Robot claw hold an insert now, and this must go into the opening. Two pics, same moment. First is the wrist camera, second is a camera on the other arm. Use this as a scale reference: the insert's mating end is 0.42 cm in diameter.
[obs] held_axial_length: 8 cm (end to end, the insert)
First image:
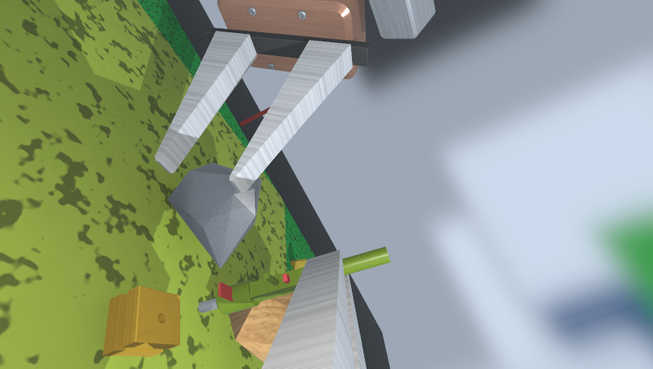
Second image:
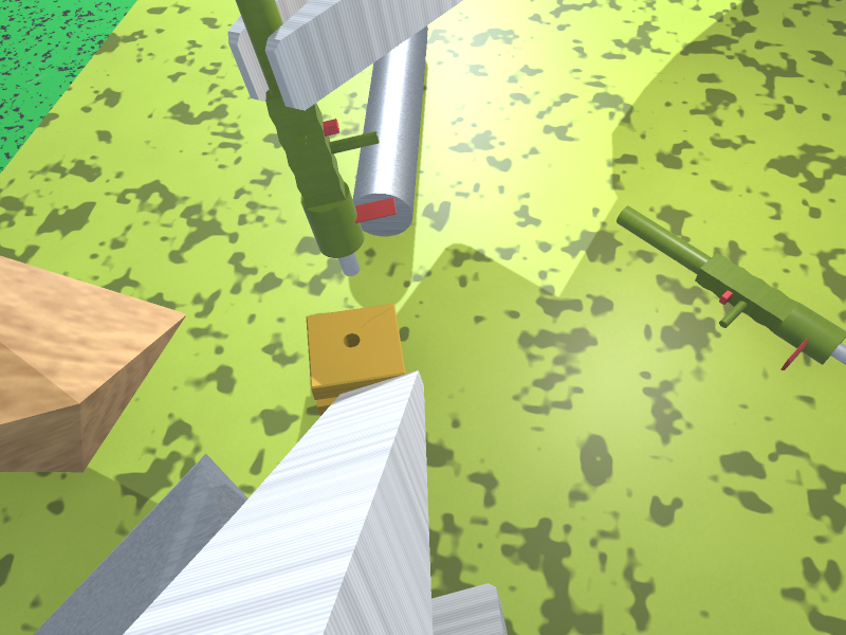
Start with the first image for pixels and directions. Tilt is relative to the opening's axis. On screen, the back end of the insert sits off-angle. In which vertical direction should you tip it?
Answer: Up

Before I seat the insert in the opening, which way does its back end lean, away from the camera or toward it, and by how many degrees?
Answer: Away from the camera, by 4 degrees.

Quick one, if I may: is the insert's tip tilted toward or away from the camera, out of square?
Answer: Toward

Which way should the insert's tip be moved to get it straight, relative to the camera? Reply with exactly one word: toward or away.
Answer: away

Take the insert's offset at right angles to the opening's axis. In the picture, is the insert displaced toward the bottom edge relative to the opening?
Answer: Yes

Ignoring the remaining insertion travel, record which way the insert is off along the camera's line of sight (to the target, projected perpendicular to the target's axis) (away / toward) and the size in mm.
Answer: Toward, 4.7 mm

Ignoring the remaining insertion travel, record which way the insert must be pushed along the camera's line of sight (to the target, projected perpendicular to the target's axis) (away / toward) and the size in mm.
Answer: Away, 4.7 mm
